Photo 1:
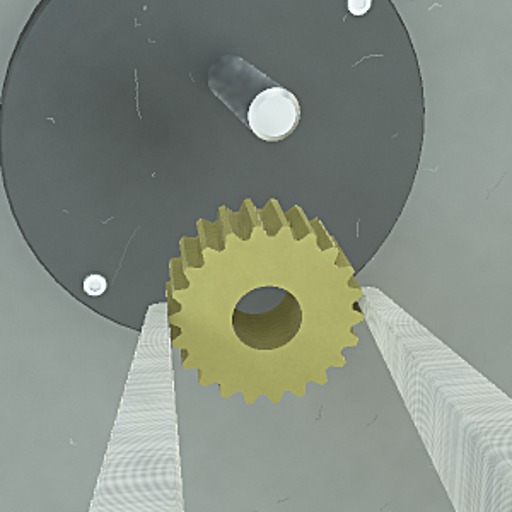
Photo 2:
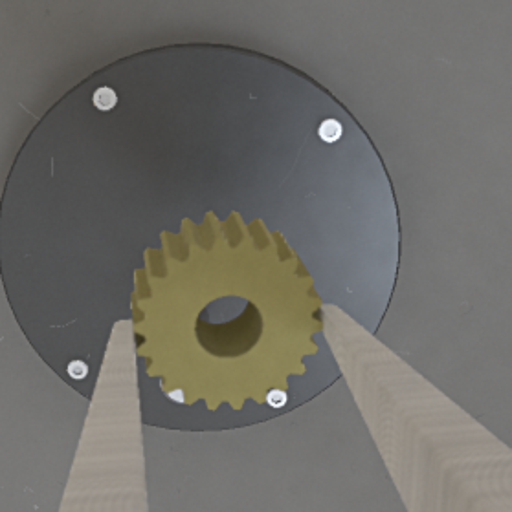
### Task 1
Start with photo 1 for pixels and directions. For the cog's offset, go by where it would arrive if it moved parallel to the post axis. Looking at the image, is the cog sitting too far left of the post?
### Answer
Yes
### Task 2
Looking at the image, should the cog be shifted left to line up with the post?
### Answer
No
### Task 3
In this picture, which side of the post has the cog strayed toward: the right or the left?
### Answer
It has strayed toward the left.
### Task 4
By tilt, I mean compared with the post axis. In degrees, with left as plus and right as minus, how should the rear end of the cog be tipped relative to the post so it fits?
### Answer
-7°
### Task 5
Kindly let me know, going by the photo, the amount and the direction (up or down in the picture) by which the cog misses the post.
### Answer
Down, 33.6 mm
